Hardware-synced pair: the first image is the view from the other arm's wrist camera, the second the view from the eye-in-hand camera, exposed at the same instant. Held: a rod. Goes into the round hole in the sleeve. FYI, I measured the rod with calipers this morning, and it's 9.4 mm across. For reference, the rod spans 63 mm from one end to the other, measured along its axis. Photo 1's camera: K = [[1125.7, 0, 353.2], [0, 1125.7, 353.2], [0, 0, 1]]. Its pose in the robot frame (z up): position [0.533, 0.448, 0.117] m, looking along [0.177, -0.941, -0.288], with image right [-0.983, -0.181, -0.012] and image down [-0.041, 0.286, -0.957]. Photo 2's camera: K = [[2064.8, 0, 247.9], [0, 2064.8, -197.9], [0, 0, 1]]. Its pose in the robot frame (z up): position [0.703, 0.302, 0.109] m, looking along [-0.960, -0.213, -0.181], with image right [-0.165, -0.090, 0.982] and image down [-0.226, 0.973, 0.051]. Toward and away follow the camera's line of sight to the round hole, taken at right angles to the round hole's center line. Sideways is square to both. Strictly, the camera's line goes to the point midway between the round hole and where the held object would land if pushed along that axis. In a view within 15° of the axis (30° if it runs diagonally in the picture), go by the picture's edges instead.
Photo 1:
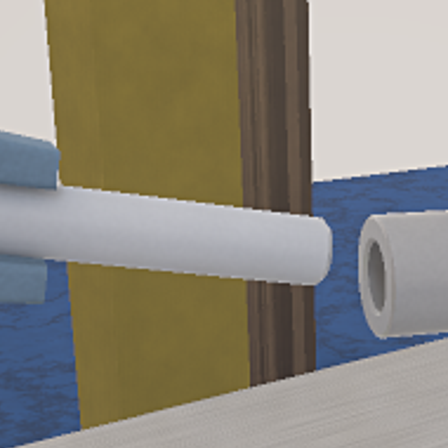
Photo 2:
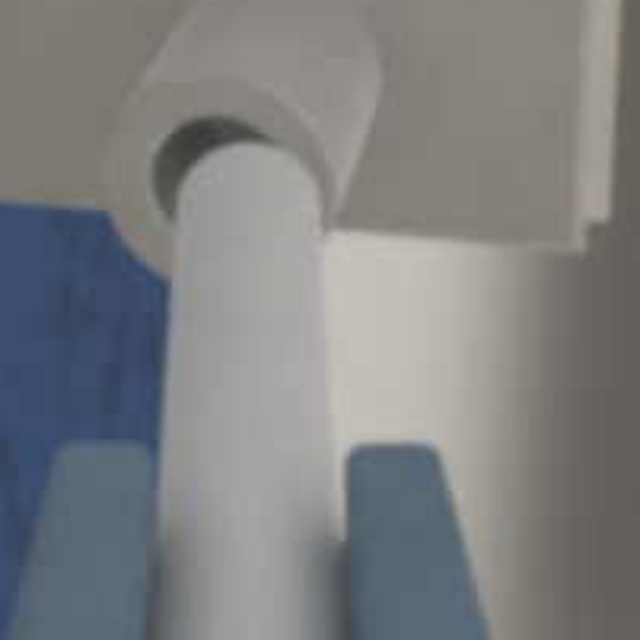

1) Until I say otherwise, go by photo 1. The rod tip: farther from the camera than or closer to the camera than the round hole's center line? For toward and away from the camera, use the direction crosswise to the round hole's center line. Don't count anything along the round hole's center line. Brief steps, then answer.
Photo 1: tip at [323, 252], round hole at [374, 277]
Photo 2: tip at [248, 199], round hole at [217, 186]
Let g be the gap along the axis, d the offset away from photo 1's camera, and s the offset downward in photo 1
s ≈ -3.9 mm
In photo 1 it looks 6.8 mm out along the axis: 0.96 g + 0.28 d = 6.8
In photo 2 it looks -0.1 mm out along the axis: 0.45 g - 0.72 d + 0.54 s = -0.1
Solving: g = 6.7 mm, d = 1.4 mm
Final answer: Farther

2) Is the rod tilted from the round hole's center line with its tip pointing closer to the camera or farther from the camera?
Farther

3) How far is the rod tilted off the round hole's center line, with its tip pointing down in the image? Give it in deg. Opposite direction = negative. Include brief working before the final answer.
Tip at [323, 252]
30 mm back along its center line: [104, 227]
If it were straight, that would be at [101, 267]
The difference has a component of 38.7 px up in the image
At about 7.76 px/mm, that's 38.7 / 7.76 = 5.0 mm
Its back end leans asin(5.0 / 30) = 10° that way, so its tip points down in the image
Final answer: 10

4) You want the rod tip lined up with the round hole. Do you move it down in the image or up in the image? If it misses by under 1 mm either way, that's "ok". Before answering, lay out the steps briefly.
Tip at [323, 252], round hole at [374, 277]
Gap along the axis ≈ 6.7 mm
Pushed straight in, it lands at [369, 249]
Its miss has a component of 27.8 px up in the image
Scale that way ≈ 7.21 px/mm
Offset = 27.8 / 7.21 = 3.9 mm
Final answer: Down
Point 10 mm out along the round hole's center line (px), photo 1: [303, 282]
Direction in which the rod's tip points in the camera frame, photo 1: [0.92, 0.07, 0.38]
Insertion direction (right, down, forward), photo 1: [0.96, -0.09, 0.26]
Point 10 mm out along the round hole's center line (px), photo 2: [186, 247]
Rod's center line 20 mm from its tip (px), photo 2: [248, 370]
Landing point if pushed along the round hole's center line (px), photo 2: [266, 160]
